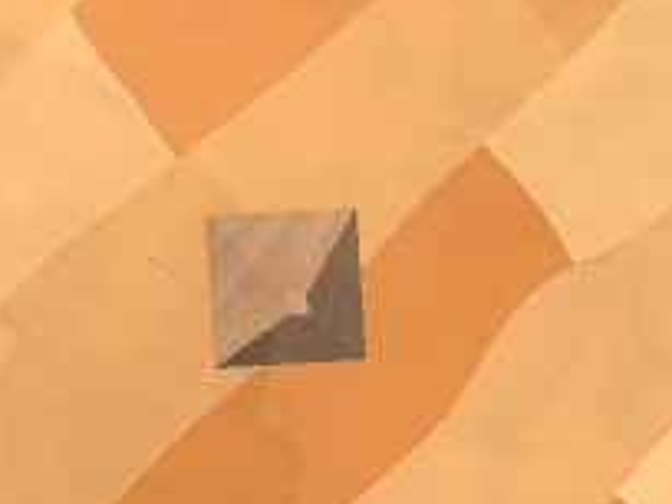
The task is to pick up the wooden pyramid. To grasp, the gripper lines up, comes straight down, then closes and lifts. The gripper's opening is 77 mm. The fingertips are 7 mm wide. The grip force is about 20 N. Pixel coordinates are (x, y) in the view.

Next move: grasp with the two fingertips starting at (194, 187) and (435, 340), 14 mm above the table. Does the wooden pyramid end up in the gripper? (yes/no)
no
